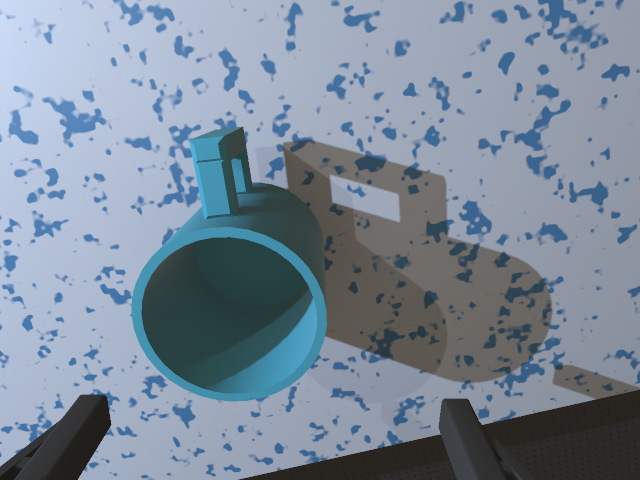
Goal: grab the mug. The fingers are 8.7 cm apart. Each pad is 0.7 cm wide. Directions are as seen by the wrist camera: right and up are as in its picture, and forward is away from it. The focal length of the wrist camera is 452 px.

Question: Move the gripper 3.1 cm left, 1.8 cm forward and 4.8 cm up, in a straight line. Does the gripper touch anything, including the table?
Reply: No

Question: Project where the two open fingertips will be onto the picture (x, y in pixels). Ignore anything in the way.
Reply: (36, 230) and (323, 234)

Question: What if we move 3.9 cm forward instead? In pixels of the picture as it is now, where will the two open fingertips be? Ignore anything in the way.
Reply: (162, 367) and (410, 370)

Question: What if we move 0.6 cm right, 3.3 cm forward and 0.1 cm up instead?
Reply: (173, 370) and (431, 373)

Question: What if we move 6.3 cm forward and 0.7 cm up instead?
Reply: (182, 333) and (398, 336)

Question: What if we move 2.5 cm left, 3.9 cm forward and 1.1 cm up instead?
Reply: (91, 337) and (339, 340)

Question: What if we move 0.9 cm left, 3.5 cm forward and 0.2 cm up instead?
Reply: (131, 365) and (386, 368)

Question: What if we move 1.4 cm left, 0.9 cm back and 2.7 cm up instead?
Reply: (34, 313) and (391, 317)

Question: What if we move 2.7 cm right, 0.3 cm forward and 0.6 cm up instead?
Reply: (215, 384) and (535, 387)

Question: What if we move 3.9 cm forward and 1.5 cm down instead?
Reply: (161, 410) and (410, 413)
